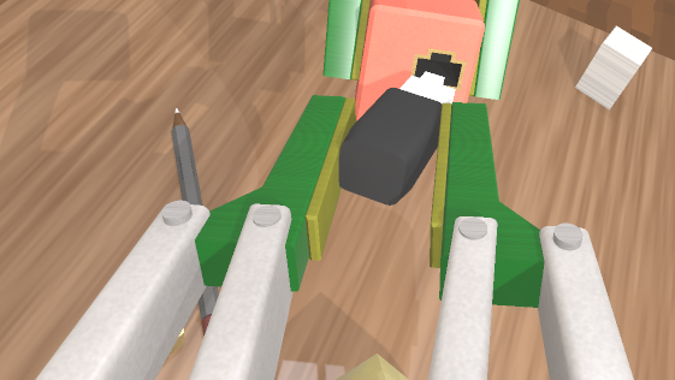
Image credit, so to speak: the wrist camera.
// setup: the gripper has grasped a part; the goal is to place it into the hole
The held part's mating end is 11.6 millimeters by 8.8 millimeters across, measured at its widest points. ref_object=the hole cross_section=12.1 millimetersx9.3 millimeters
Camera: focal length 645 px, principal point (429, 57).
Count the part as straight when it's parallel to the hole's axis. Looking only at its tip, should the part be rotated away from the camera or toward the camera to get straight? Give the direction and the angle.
Toward the camera, 8°

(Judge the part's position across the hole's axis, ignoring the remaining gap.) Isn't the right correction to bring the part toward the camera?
No

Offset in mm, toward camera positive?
1.0 mm

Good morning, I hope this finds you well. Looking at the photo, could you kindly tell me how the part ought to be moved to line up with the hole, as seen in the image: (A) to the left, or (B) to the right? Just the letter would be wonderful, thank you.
B

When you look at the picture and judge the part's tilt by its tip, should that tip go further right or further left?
The tip should go further left.

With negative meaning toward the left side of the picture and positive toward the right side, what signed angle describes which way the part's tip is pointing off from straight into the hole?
+20°
